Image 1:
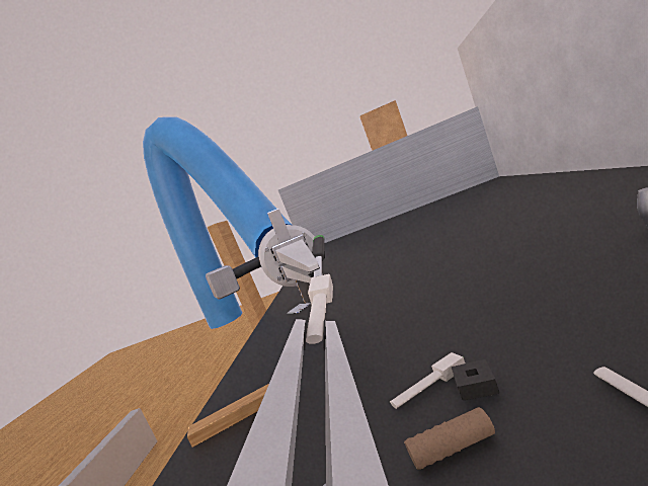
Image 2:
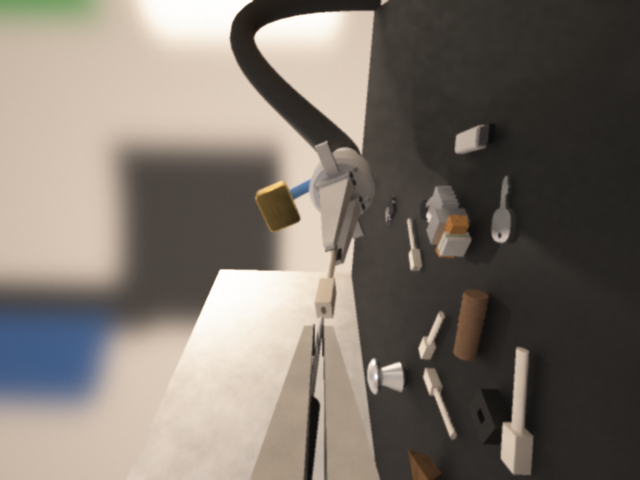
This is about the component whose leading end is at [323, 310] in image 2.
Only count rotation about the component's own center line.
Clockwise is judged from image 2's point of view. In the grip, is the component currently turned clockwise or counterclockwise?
clockwise
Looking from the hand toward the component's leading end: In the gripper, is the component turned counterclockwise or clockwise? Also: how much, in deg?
17° counterclockwise
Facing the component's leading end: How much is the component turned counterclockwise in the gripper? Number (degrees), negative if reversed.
-17
